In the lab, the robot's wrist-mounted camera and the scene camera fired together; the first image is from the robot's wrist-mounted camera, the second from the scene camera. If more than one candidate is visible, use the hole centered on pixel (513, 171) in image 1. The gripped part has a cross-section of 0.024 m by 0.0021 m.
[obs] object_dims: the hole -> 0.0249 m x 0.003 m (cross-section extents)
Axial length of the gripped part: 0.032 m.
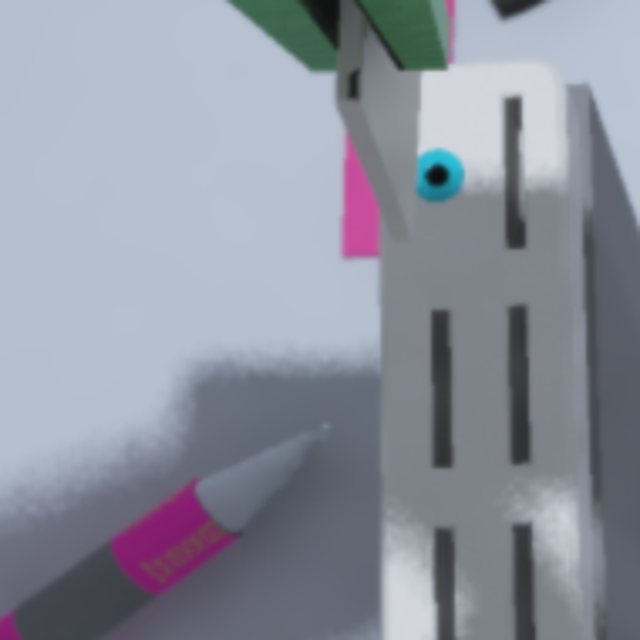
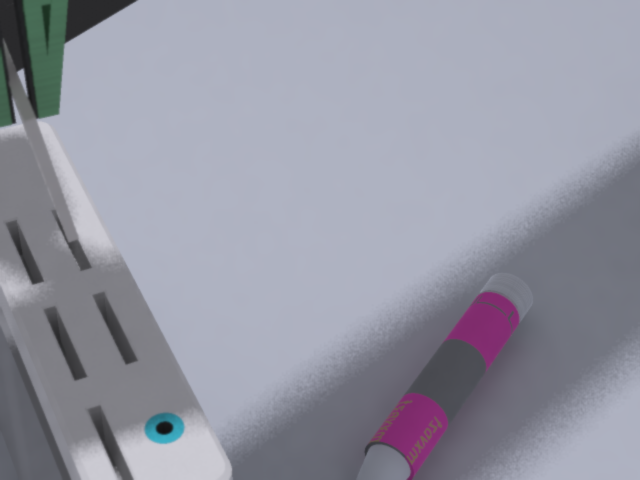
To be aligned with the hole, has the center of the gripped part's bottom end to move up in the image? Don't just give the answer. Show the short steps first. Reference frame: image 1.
Lower end at (409, 138), hole at (513, 171)
Gap along the axis ≈ 56.5 mm
Pushed straight in, it lands at (518, 277)
Its miss has a component of 106.1 px down in the image
Scale that way ≈ 6.19 px/mm
Offset = 106.1 / 6.19 = 17.1 mm
So: yes

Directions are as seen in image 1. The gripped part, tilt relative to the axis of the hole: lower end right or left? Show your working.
Lower end at (409, 138)
20 mm back along its center line: (379, 42)
If it were straight, that would be at (344, 55)
The difference has a component of 33.6 px right
At about 10.65 px/mm, that's 33.6 / 10.65 = 3.2 mm
Its top leans asin(3.2 / 20) = 9° that way, so its lower end points left
So: left

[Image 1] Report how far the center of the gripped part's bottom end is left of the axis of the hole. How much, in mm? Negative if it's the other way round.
-1.2

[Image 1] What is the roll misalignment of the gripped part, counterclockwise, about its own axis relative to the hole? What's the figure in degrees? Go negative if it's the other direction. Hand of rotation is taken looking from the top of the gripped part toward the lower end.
-3

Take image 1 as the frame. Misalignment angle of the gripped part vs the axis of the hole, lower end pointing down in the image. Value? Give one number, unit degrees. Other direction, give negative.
4

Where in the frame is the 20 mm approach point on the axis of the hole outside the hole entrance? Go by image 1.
(482, 120)

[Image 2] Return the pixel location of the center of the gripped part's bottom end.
(57, 199)

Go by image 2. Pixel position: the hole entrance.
(111, 446)

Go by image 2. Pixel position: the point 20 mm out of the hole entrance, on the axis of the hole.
(103, 384)

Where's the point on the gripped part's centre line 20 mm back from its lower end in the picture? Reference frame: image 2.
(30, 126)

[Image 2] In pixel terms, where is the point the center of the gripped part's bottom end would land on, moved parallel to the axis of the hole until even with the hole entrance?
(85, 391)
